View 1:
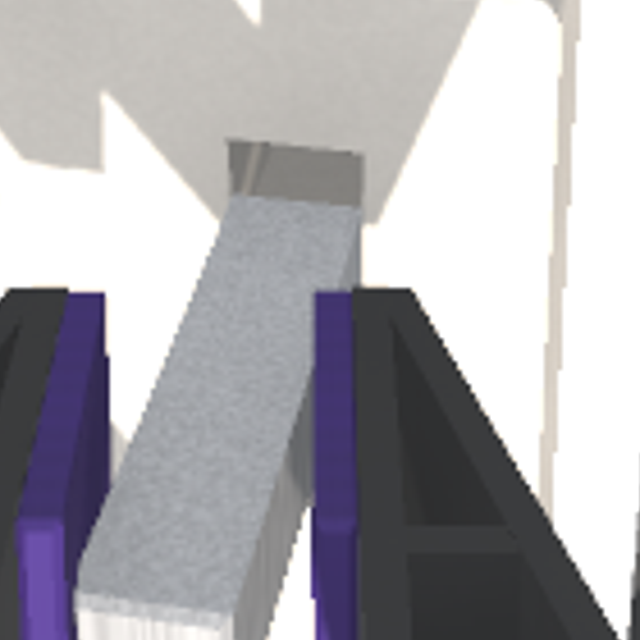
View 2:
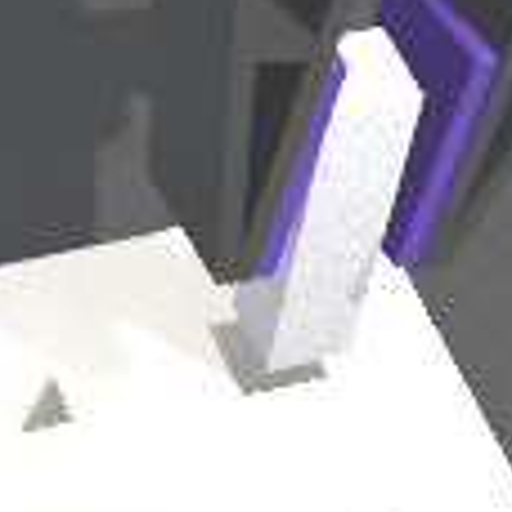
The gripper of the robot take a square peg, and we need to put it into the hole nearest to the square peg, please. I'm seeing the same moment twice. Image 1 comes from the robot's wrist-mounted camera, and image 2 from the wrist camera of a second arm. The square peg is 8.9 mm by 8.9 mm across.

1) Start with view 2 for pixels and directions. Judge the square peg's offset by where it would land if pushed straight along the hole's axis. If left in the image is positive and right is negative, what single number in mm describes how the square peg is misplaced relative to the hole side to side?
-1.5 mm

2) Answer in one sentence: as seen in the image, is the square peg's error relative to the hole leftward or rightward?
Its error is rightward.

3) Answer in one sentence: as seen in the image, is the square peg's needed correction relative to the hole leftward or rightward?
Its needed correction is leftward.
